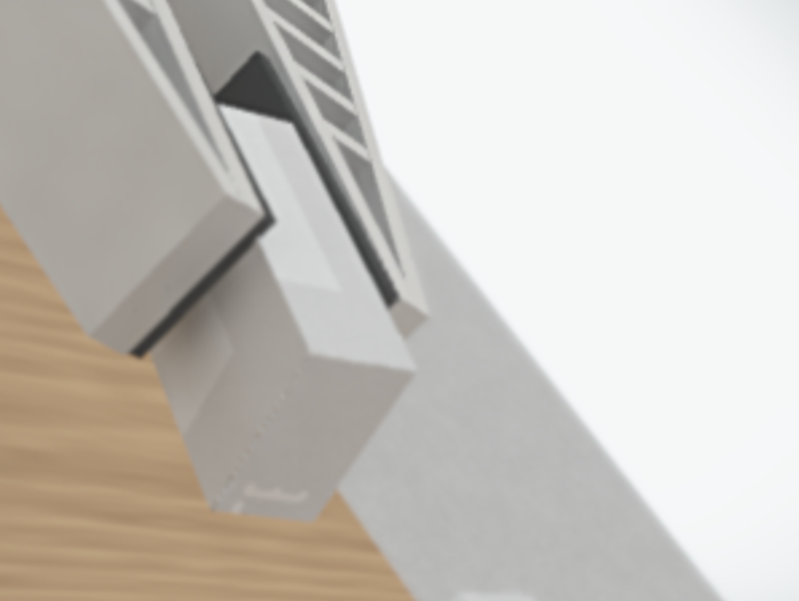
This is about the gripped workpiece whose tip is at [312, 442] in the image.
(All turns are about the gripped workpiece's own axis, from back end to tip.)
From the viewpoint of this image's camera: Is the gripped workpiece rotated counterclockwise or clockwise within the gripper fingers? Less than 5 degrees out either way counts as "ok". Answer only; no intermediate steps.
counterclockwise

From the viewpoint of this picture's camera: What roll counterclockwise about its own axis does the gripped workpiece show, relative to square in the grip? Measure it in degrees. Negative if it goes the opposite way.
18

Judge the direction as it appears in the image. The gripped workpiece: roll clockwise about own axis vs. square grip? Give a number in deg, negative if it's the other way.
-18

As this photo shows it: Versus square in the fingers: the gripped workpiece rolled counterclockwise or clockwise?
counterclockwise

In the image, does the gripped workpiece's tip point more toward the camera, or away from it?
toward
